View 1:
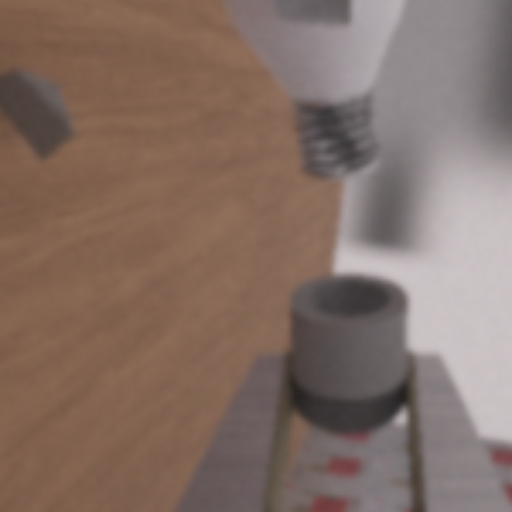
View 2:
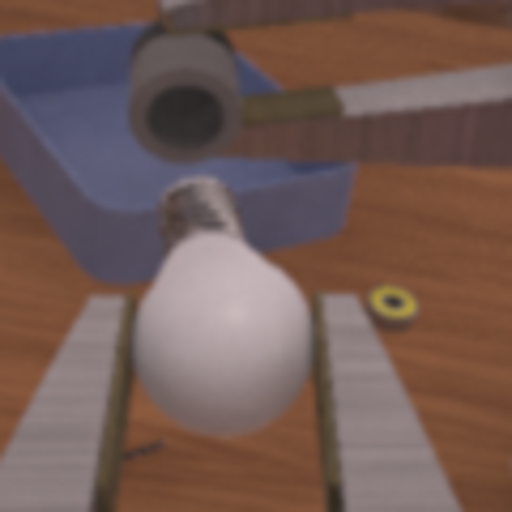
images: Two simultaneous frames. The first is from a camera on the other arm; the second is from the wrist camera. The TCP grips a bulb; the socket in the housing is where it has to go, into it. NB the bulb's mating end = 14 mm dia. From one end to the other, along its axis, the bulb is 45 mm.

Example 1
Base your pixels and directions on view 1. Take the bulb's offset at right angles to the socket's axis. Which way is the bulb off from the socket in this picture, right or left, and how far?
Left, 1.3 mm

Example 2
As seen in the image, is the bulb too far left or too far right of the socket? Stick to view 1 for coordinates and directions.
Too far left

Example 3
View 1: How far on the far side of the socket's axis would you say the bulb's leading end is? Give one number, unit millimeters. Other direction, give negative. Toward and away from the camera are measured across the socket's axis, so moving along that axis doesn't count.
-1.2

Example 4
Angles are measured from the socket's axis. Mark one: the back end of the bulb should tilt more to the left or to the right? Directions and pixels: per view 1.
right

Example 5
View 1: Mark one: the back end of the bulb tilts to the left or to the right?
left

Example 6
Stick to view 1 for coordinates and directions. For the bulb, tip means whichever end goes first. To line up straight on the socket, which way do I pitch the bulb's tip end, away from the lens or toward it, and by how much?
Toward the lens, 6°

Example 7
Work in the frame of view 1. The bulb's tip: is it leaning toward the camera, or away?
away
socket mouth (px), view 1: [349, 297]
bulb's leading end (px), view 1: [341, 165]
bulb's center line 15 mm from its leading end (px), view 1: [328, 81]
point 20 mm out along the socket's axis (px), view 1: [348, 195]
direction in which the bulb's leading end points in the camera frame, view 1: [0.11, 0.87, 0.48]
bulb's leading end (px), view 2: [196, 204]
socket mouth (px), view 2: [185, 118]
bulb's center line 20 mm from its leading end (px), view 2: [213, 289]
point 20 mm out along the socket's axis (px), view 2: [188, 178]
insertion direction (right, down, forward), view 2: [-0.10, -0.61, 0.79]
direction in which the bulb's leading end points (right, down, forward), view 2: [-0.20, -0.69, 0.69]
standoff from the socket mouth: 25.9 mm
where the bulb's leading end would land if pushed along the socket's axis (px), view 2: [192, 123]
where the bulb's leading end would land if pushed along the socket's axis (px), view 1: [342, 300]

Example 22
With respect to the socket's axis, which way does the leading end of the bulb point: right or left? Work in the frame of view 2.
left

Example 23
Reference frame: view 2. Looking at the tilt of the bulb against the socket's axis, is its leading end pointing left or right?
left
